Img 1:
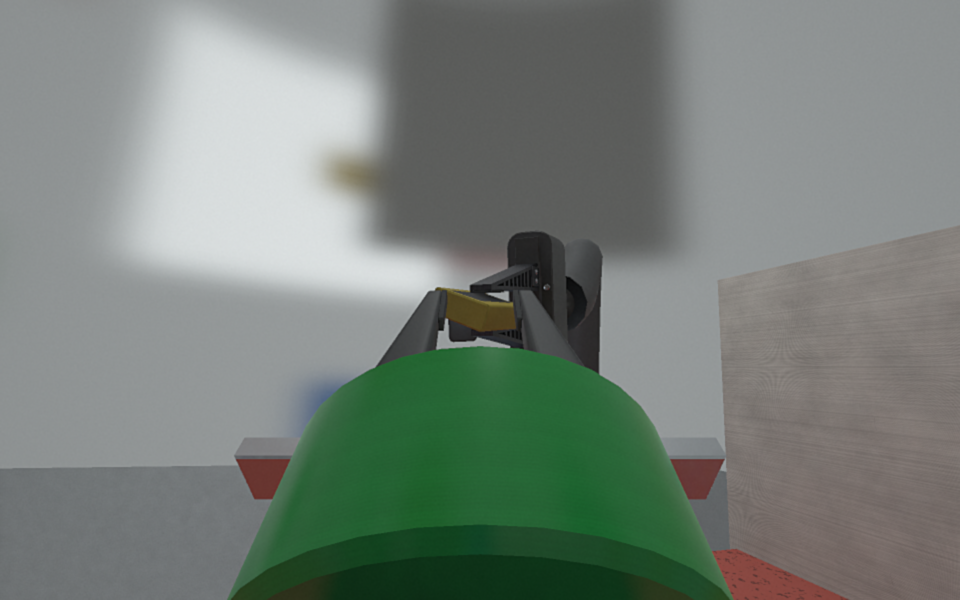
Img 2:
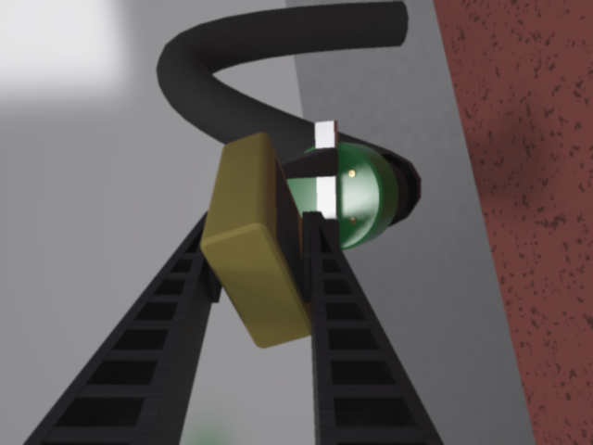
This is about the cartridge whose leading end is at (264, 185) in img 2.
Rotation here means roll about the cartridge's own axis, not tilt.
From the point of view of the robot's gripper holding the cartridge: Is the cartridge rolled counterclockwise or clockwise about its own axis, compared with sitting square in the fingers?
Counterclockwise
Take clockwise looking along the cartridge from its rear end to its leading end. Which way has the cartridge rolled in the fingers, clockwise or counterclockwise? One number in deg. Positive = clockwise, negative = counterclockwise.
-19
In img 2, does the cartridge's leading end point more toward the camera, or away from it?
Away
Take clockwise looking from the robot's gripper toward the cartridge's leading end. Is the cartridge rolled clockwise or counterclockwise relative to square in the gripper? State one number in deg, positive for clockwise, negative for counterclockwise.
-19
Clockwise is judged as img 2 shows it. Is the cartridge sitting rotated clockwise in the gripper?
No
